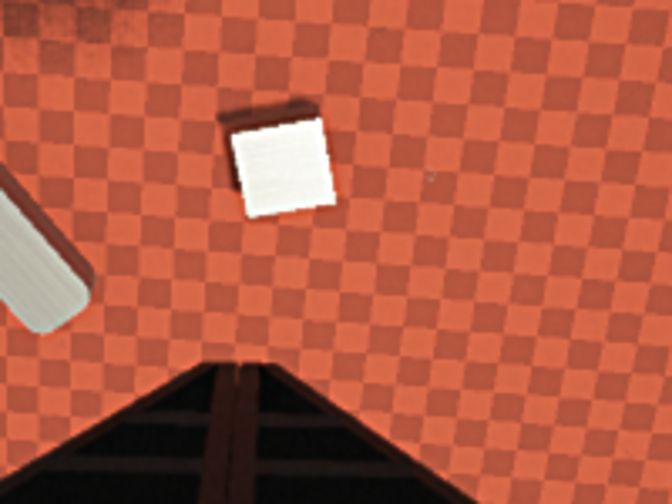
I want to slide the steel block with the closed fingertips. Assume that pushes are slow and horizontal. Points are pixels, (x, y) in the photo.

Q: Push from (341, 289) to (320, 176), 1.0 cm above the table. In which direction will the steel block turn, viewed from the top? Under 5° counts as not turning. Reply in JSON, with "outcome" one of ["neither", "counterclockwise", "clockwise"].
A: {"outcome": "counterclockwise"}
